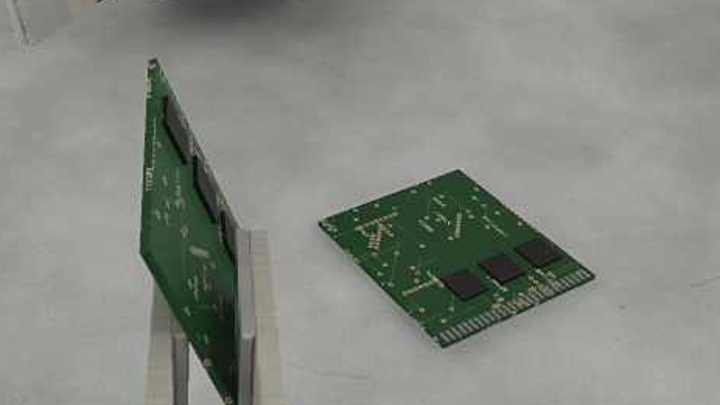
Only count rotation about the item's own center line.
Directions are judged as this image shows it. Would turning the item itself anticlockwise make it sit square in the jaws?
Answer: No
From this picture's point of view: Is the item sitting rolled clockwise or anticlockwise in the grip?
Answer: Anticlockwise
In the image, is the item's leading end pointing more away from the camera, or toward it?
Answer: Away
